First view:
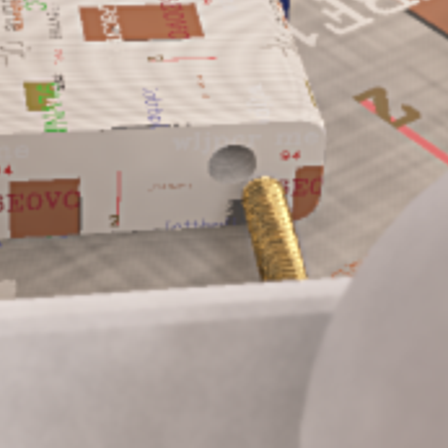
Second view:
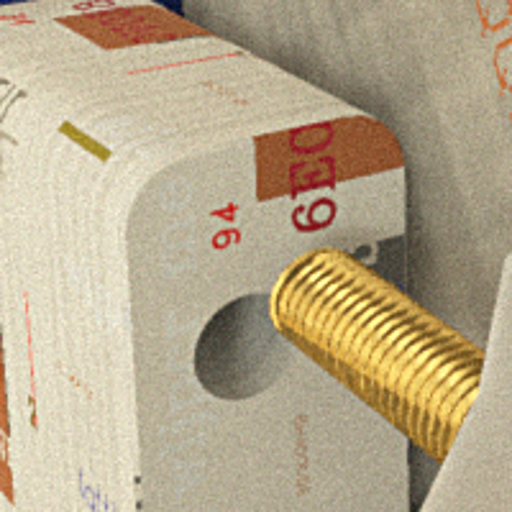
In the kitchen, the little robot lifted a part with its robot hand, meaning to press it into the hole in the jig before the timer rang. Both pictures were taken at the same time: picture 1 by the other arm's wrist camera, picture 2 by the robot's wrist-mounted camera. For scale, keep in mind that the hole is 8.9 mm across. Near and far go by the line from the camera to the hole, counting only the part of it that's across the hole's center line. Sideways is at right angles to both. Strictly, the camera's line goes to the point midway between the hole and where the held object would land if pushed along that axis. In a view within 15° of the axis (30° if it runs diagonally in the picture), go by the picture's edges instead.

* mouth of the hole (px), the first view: (232, 164)
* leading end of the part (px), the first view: (262, 193)
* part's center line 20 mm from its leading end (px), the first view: (280, 264)
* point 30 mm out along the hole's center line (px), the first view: (263, 273)
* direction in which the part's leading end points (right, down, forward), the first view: [-0.20, -0.59, 0.79]
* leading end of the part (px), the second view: (315, 293)
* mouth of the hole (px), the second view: (248, 346)
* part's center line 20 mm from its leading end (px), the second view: (454, 400)
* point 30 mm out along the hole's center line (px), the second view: (460, 509)
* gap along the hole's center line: 4 mm
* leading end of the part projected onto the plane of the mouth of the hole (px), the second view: (289, 275)
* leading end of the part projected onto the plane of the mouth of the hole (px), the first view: (258, 179)
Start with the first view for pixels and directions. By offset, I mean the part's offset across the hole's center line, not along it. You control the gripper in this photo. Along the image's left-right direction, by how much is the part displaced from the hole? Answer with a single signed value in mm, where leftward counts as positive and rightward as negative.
-4 mm
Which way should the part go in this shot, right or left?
It should go left.
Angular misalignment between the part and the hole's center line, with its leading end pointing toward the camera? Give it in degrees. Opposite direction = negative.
-1
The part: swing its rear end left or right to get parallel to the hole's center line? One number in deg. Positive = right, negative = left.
2
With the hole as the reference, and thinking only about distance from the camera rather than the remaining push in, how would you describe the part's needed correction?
Closer to the camera
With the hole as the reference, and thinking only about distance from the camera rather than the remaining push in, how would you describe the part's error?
Further from the camera than the target
